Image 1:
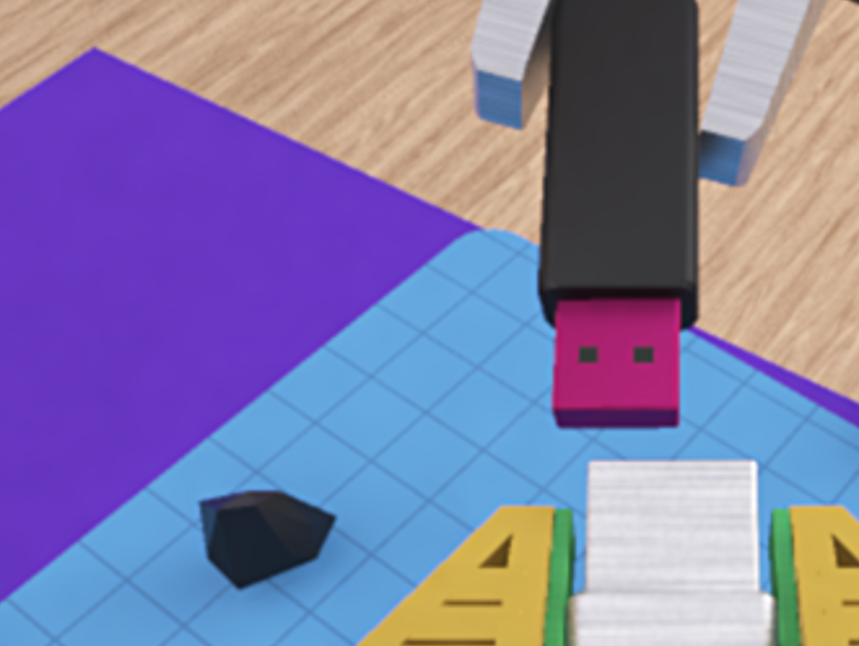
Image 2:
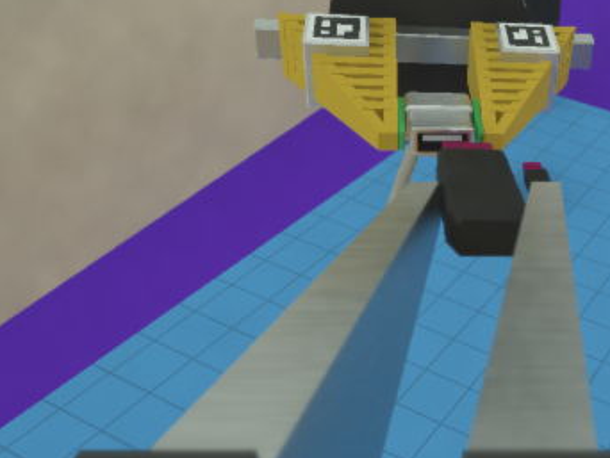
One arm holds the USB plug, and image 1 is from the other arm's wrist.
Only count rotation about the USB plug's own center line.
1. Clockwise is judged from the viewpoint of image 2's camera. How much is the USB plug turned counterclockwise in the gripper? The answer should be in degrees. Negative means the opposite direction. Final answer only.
-6.8

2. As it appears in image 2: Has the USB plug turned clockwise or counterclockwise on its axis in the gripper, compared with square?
Clockwise

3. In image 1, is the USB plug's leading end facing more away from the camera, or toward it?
Toward

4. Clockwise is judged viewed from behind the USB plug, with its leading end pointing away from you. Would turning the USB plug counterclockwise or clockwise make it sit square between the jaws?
Counterclockwise
